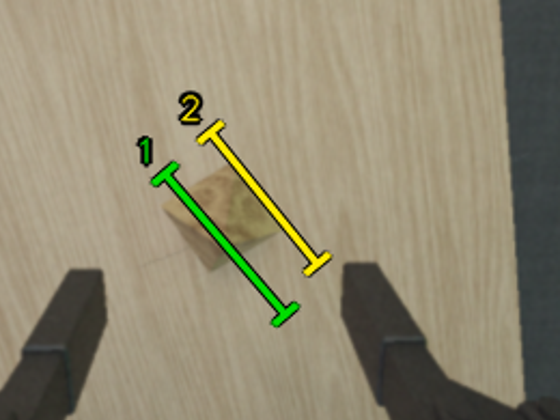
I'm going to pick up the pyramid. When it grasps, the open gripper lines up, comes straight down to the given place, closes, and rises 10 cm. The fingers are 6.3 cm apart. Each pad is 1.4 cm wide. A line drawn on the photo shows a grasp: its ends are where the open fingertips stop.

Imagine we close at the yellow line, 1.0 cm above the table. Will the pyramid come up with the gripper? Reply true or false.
false
